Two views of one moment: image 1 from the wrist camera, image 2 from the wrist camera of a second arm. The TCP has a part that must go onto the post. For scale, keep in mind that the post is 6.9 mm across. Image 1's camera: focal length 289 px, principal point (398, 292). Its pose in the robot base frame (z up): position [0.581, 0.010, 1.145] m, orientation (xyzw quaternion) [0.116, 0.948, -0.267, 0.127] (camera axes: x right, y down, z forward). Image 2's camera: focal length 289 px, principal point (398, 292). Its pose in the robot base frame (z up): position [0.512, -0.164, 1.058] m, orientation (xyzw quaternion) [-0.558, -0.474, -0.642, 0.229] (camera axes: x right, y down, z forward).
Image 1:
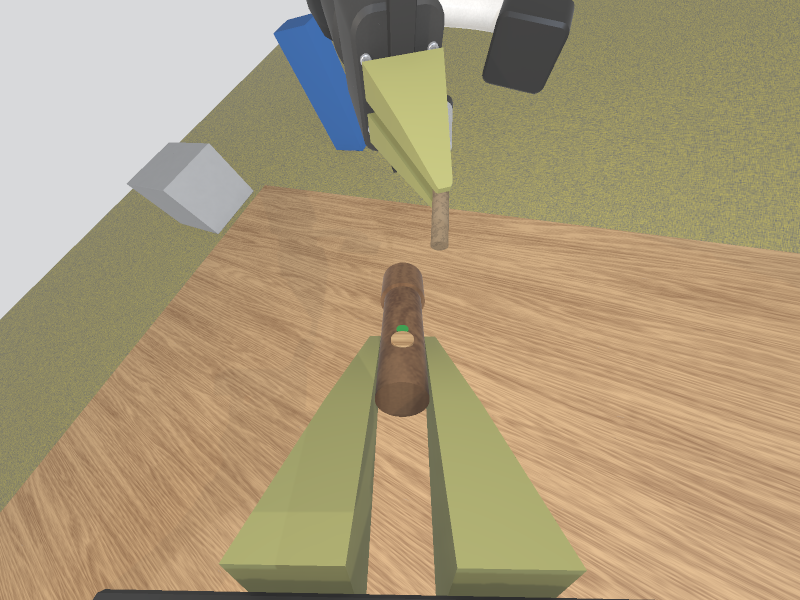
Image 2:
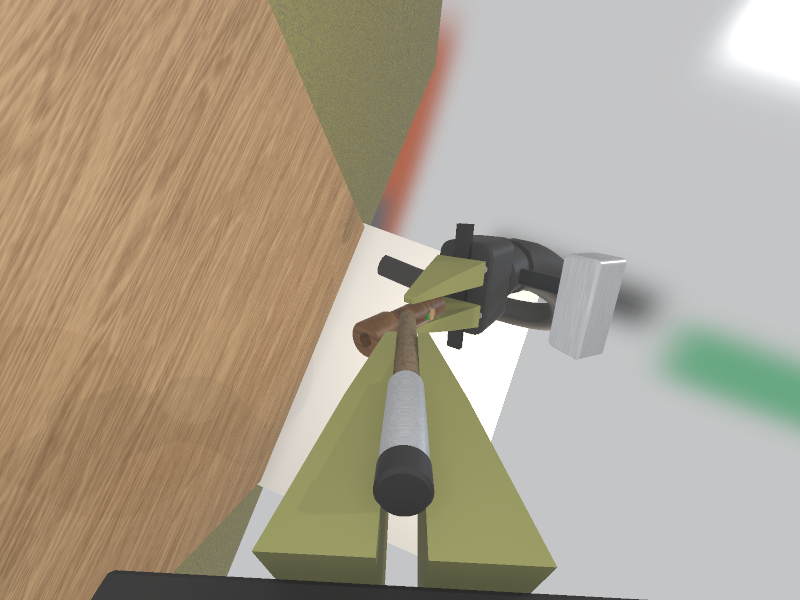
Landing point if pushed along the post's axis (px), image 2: (362, 346)
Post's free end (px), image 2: (407, 317)
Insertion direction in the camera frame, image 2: [-0.04, 0.25, -0.97]
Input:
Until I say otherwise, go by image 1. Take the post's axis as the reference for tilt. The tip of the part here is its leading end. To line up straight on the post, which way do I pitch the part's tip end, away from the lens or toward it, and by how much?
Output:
Toward the lens, 35°
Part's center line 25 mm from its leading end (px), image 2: (398, 322)
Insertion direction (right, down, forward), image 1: [0.07, -0.93, 0.36]
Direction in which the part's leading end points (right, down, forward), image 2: [-0.61, 0.23, -0.76]
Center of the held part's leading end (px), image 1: (402, 279)
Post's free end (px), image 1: (439, 246)
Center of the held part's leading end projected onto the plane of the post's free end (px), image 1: (403, 265)
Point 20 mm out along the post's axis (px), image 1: (438, 293)
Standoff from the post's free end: 0.0069 m
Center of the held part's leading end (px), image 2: (365, 339)
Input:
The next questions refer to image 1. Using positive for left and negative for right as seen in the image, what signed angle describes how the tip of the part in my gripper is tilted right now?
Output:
4°
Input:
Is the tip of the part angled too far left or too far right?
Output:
Too far left
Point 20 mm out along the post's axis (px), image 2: (407, 304)
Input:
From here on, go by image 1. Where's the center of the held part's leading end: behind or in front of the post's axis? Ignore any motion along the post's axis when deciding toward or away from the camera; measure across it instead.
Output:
Behind
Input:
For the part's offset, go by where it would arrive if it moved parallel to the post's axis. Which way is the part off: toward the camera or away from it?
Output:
Away from the camera, 18.5 mm.
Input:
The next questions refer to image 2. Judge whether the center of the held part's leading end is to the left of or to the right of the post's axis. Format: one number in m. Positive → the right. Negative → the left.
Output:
-0.0160
